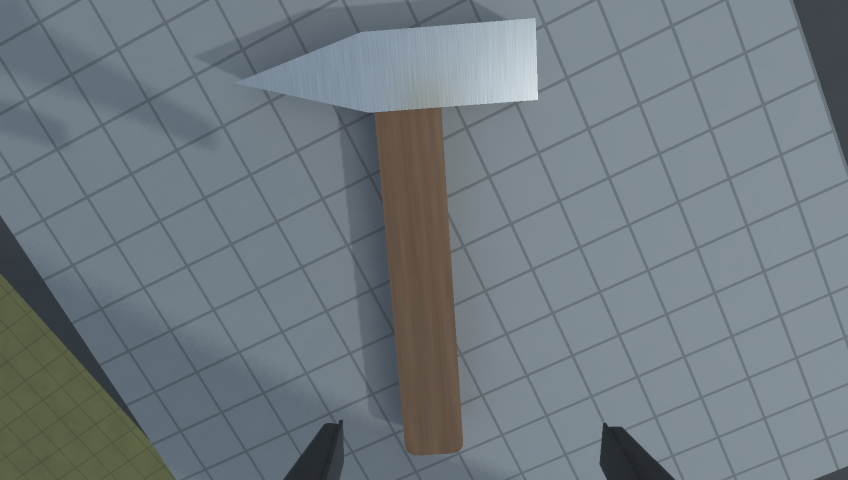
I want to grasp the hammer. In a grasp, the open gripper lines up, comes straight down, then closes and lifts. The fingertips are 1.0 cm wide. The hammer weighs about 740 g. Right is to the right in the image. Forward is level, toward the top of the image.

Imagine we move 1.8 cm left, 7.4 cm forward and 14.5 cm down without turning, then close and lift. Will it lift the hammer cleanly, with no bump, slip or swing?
No.

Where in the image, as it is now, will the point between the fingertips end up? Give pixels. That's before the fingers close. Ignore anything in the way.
(410, 100)

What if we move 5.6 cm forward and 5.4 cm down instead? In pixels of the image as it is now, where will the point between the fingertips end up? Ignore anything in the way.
(462, 161)

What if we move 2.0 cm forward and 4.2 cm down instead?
(462, 294)

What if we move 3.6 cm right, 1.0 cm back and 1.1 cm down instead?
(620, 453)

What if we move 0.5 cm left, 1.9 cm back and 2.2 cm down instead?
(444, 457)
